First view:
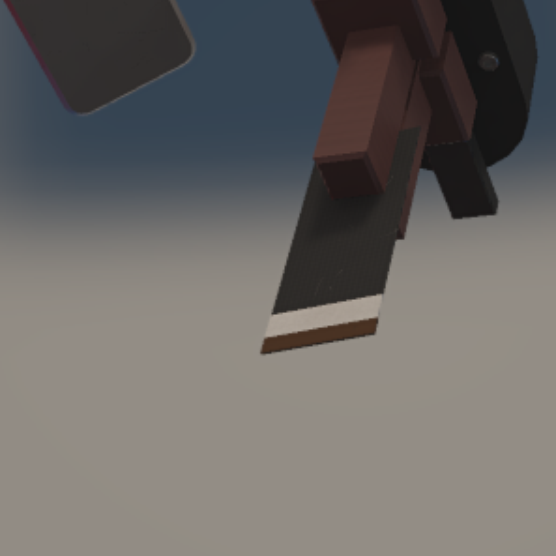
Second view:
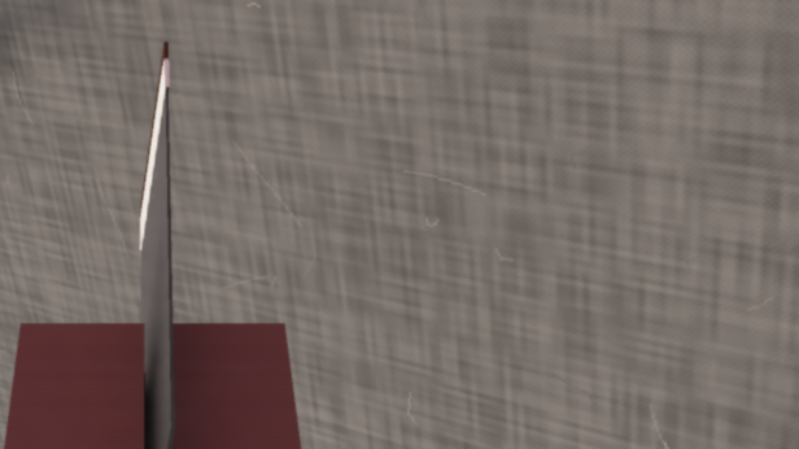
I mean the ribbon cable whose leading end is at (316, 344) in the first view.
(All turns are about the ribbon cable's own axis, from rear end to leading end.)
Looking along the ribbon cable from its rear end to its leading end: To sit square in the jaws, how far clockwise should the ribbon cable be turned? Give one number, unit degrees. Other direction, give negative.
-7
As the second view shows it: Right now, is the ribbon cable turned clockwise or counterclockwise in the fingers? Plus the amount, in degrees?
7 degrees clockwise
